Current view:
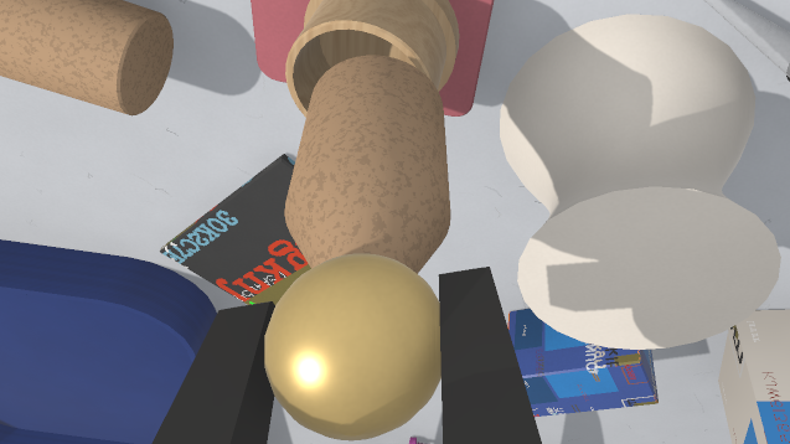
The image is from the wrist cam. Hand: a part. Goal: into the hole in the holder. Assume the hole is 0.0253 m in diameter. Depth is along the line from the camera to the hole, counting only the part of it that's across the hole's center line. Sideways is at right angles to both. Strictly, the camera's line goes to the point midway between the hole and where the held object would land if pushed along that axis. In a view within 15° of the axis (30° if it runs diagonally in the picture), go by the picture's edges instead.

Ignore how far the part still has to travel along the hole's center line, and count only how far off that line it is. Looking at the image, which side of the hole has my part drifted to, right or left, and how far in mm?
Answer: Right, 5 mm
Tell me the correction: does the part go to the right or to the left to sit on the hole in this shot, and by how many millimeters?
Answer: To the left, 5 millimeters
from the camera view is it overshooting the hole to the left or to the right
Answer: to the right
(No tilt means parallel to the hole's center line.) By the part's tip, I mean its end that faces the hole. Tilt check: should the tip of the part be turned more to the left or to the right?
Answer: right
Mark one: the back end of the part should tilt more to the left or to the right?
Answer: left
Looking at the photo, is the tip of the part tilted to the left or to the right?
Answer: To the left.
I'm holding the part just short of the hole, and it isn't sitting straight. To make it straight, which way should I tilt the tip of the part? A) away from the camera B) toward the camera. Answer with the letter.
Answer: B
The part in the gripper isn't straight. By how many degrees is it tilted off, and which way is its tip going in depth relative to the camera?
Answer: 6°, tip away from the camera
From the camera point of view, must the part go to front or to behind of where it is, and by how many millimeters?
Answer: To front, 1 mm
